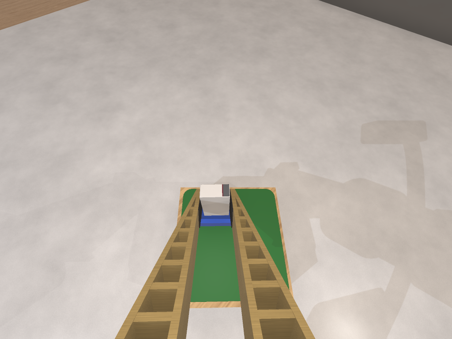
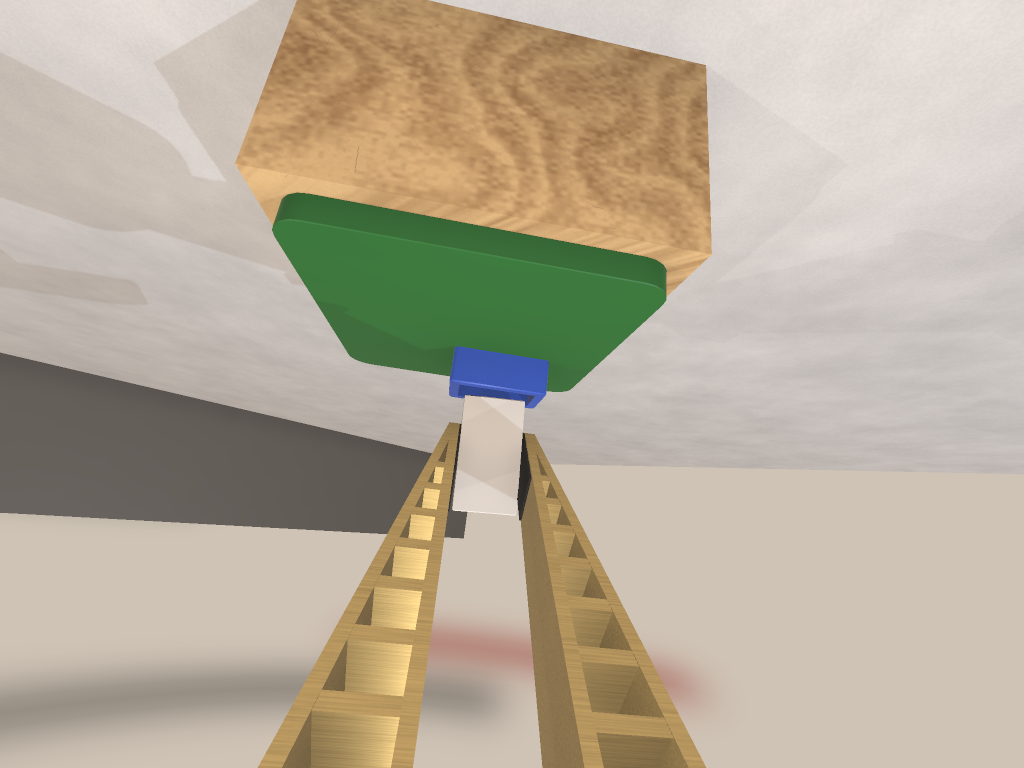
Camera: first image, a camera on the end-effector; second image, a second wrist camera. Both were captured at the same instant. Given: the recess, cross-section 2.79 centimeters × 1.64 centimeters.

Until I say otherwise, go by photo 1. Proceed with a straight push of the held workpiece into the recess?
No. Tilt the held workpiece's back end 2° right and 4° toward the camera, pivoting on its tip. Then push it straight in.

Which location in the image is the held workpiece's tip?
(216, 209)

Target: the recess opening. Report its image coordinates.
(216, 210)

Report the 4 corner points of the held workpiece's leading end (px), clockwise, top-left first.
(204, 204), (228, 204), (228, 215), (204, 215)

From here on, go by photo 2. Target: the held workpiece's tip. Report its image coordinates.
(493, 400)

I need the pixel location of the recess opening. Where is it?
(494, 395)

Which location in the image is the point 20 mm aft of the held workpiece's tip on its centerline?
(488, 453)

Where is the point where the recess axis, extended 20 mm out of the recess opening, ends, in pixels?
(488, 448)

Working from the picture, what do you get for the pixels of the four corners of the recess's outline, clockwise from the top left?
(459, 384), (535, 395), (526, 406), (457, 395)

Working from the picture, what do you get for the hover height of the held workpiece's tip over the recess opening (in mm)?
1.8

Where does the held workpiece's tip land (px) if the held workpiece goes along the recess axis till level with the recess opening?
(494, 395)

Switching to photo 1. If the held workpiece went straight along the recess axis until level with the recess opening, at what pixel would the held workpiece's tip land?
(216, 210)

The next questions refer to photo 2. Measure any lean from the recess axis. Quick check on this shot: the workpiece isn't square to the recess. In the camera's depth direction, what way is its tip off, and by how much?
Toward the camera, 4°

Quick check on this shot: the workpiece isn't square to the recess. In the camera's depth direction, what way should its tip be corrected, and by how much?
Away from the camera, 4°
